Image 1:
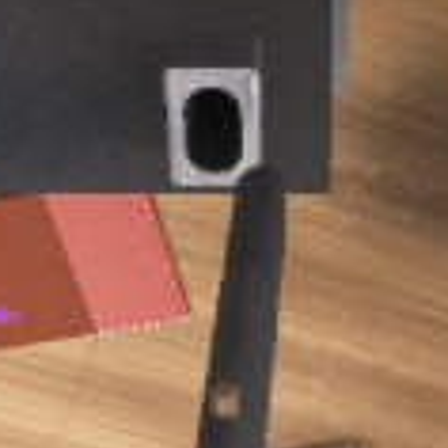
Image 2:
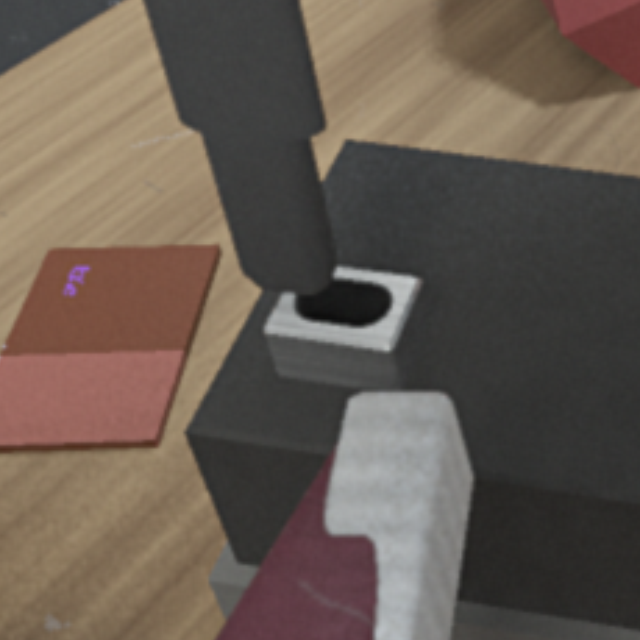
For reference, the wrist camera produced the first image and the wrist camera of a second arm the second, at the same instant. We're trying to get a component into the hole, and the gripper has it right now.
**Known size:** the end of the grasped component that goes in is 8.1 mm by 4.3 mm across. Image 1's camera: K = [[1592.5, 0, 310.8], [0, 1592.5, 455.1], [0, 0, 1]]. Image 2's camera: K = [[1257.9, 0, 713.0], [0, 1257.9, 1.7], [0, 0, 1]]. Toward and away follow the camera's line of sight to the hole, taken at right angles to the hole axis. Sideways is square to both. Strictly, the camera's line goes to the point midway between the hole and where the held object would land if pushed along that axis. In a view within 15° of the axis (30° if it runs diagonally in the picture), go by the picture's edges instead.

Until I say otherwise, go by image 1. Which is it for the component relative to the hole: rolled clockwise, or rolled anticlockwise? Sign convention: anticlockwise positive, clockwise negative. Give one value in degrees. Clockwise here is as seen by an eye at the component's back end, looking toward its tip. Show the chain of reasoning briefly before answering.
Across its tip, its midline runs from [242, 195] to [282, 196]
Matched to the hole, that would run from [242, 195] to [282, 196]
So it's rolled about 0°
=> 0
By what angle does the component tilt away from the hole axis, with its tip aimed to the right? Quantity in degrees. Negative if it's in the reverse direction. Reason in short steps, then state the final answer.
Tip at [262, 196]
20 mm back along its center line: [243, 350]
If it were straight, that would be at [257, 346]
The difference has a component of 13.4 px to the left
At about 13.18 px/mm, that's 13.4 / 13.18 = 1.0 mm
Its back end leans asin(1.0 / 20) = 3° that way, so its tip points to the right
=> 3
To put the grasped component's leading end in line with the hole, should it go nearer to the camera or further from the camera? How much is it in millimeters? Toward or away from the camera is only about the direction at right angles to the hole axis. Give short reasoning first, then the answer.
Image 1: tip at [262, 196], hole at [213, 131]
Image 2: tip at [293, 277], hole at [343, 301]
Let g be the gap along the axis, d the offset away from image 1's camera, and s the offset to the right in image 1
s ≈ 4.6 mm
In image 1 it looks 5.0 mm out along the axis: 0.53 g + 0.85 d - 0.03 s = 5.0
In image 2 it looks -3.3 mm across the axis (right is positive): -0.8 d - 0.6 s = -3.3
Solving: g = 8.6 mm, d = 0.7 mm
=> 0.7 mm nearer
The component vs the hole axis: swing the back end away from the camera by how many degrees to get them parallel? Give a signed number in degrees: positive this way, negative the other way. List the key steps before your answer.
If it were straight, the component would be seen about 34° from end-on
It's seen about 36° from end-on
Its back end leans 36 - 34 = 2° further from the camera, so its tip points nearer to the camera
=> -2
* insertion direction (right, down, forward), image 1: [0.00, -0.69, 0.73]
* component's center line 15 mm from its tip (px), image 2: [257, 138]
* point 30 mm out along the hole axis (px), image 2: [279, 42]
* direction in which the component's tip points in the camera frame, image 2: [-0.01, 0.82, 0.57]
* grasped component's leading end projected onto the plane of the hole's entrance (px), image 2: [311, 341]
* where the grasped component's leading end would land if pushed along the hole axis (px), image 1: [264, 141]
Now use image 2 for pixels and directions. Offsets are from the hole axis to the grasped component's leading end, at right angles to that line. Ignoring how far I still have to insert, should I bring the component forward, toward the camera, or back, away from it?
I should bring it back.
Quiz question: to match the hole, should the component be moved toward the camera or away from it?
Away from it
